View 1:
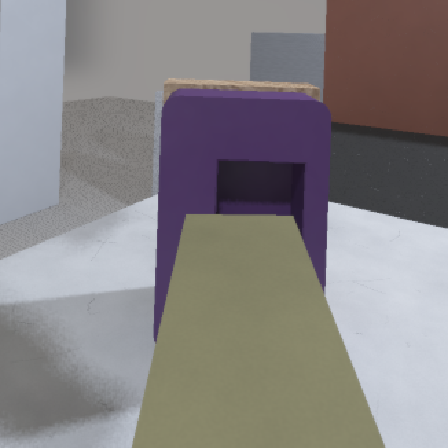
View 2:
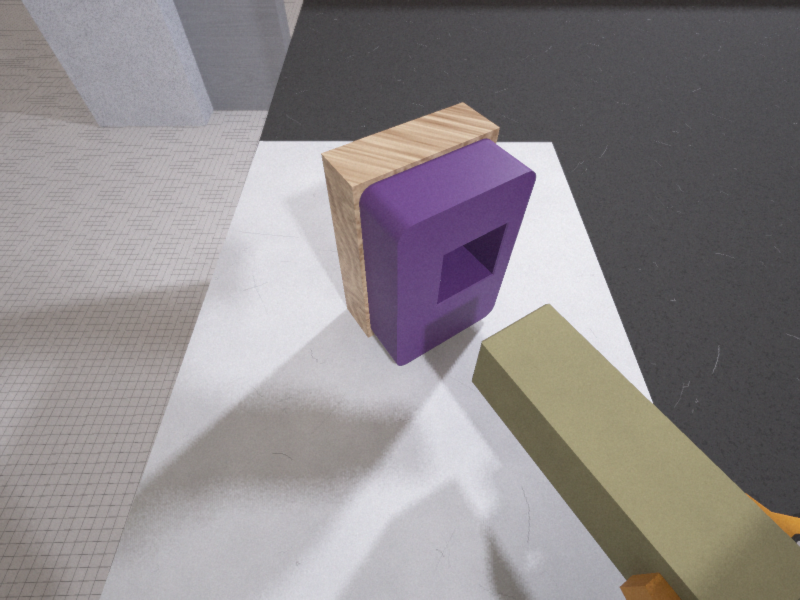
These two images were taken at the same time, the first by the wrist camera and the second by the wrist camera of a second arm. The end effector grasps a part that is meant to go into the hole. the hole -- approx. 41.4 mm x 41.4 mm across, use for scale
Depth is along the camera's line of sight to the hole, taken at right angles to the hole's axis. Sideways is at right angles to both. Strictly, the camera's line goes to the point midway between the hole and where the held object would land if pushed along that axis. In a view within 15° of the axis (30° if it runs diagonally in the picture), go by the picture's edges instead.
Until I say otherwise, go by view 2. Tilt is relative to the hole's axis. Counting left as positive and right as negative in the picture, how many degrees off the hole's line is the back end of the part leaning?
2°
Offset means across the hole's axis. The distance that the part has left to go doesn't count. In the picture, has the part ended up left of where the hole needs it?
Yes
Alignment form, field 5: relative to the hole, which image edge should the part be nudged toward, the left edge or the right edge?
Right edge
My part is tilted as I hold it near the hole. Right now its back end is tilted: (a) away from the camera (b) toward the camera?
b
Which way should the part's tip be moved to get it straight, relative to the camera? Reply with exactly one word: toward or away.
toward
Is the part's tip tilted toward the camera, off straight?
No.
